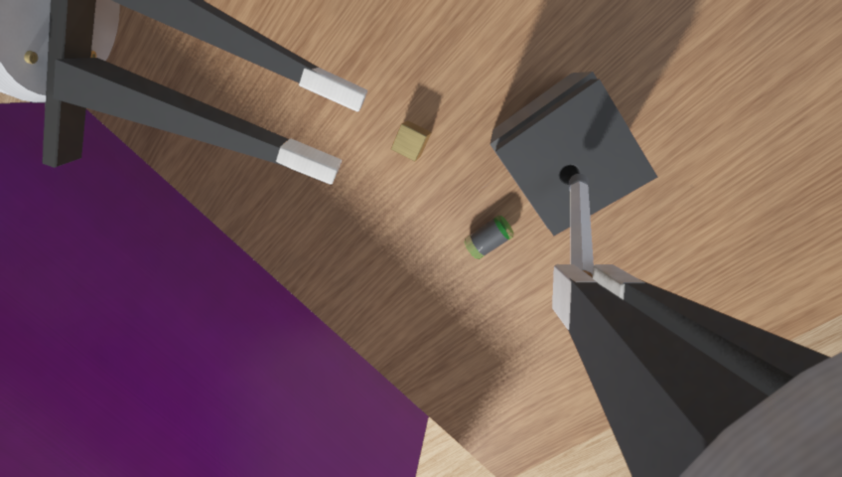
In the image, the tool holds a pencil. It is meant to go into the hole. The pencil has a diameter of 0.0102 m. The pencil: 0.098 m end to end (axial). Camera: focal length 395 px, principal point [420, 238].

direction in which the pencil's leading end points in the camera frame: [0.29, -0.58, 0.76]
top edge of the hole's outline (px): [571, 164]

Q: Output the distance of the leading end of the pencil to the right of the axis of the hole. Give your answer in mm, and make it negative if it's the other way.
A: 2.5

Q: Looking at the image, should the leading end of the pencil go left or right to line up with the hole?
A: left

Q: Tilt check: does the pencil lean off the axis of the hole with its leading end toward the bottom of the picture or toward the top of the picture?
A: up
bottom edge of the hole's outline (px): [568, 183]
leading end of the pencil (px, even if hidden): [578, 180]

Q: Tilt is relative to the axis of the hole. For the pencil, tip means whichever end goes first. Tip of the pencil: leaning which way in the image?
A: Right
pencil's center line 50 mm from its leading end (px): [580, 230]
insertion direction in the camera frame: [0.19, -0.37, 0.91]
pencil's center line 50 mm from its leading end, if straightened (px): [597, 206]
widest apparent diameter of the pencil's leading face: 15 px
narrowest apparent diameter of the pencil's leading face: 12 px
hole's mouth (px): [569, 174]
